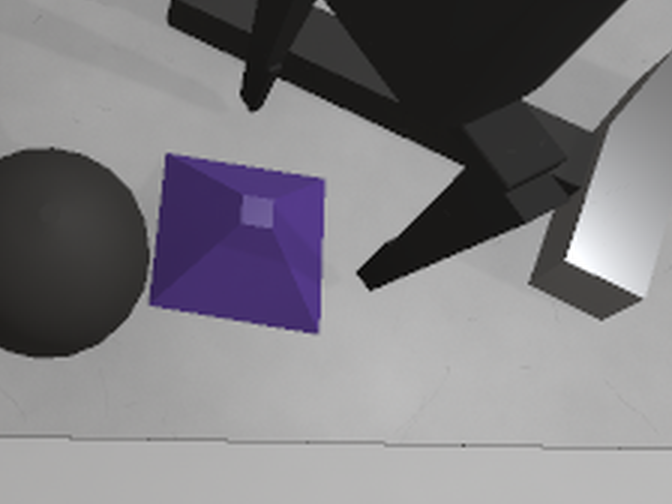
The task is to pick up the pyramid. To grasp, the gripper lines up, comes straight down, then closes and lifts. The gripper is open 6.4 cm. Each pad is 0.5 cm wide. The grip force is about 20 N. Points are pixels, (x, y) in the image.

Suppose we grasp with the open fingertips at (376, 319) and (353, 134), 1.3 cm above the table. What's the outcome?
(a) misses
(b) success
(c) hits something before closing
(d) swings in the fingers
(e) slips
a
